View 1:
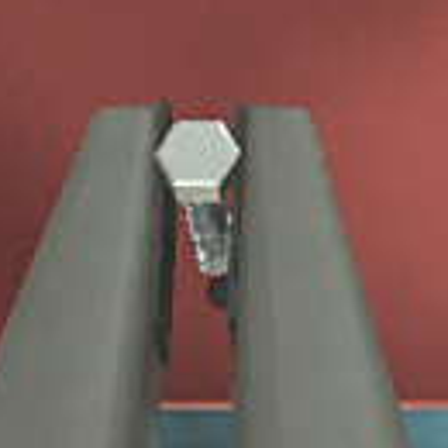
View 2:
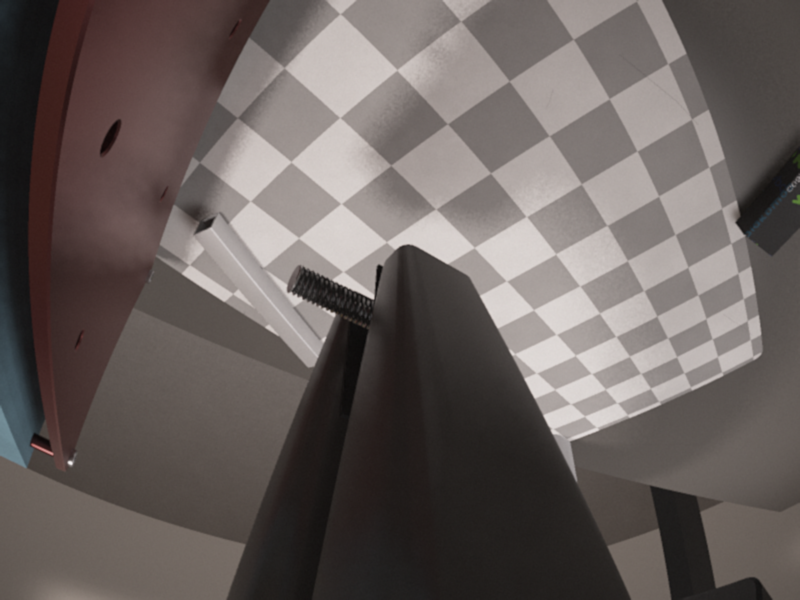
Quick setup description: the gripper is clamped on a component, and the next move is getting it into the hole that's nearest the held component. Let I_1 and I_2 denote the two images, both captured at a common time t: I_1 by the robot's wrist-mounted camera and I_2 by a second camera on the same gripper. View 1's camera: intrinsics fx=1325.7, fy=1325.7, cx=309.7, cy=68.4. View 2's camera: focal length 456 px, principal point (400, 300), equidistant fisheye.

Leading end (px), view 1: (215, 257)
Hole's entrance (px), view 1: (227, 289)
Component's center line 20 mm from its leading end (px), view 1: (200, 171)
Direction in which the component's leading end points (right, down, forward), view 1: [0.00, 0.50, 0.87]
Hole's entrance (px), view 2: (110, 138)
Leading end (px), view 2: (292, 278)
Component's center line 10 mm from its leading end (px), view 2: (361, 310)
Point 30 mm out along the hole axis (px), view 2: (307, 236)
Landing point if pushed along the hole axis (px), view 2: (79, 174)
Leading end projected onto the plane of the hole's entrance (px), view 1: (231, 350)

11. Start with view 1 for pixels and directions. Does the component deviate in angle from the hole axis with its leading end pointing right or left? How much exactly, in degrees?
0 degrees

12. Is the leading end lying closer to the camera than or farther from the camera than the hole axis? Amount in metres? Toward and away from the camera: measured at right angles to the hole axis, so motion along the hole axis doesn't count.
Closer, 0.0077 m

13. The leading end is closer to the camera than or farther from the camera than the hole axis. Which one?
Closer
